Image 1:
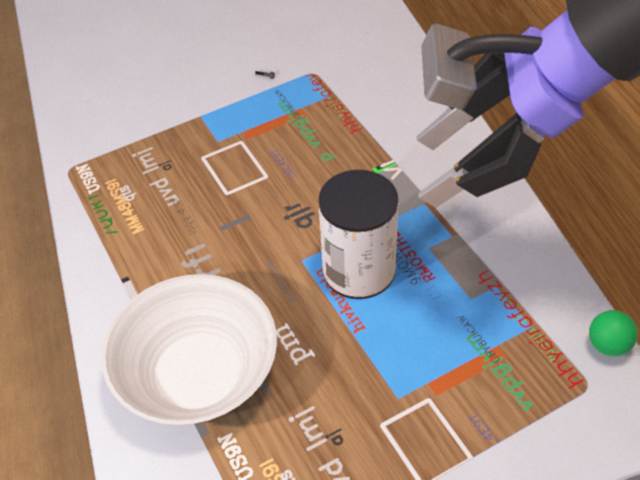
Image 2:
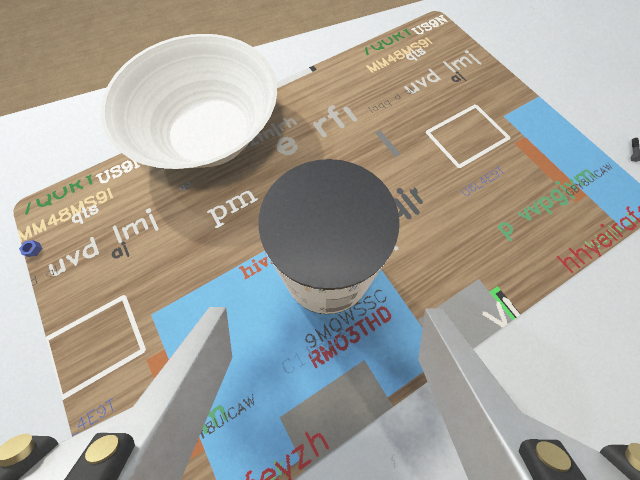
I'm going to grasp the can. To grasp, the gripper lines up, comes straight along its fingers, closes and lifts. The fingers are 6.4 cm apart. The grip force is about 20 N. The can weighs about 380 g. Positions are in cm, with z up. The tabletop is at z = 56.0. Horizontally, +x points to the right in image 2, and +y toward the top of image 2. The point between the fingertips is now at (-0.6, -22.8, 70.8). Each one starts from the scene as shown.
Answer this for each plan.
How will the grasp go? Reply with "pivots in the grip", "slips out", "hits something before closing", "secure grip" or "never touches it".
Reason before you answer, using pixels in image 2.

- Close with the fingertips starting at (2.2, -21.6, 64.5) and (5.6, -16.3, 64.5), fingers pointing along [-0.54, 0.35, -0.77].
Open fingertips: (375, 318) and (427, 227)
Their height above the table: 8.5 cm
Way in: clear.
Between the pads: nothing. They close 0.4 cm to the side of it.
Answer: never touches it

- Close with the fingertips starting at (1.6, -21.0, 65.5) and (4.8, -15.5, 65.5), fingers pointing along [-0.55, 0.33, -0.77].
Open fingertips: (366, 304) and (417, 208)
Their height above the table: 9.5 cm
Way in: clear.
The fingers overlap it by 1.0 cm from their tips.
They meet a corner or a slope.
That's too steep for friction to hold.
Answer: slips out
